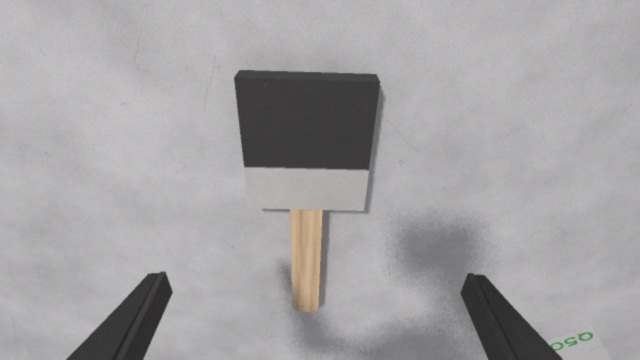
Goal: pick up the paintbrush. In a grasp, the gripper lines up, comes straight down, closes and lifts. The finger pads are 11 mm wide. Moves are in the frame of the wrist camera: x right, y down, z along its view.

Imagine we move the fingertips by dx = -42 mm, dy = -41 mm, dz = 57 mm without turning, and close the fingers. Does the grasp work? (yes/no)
no

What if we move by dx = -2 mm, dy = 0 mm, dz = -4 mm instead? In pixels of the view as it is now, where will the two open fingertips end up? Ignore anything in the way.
(157, 284) and (461, 286)
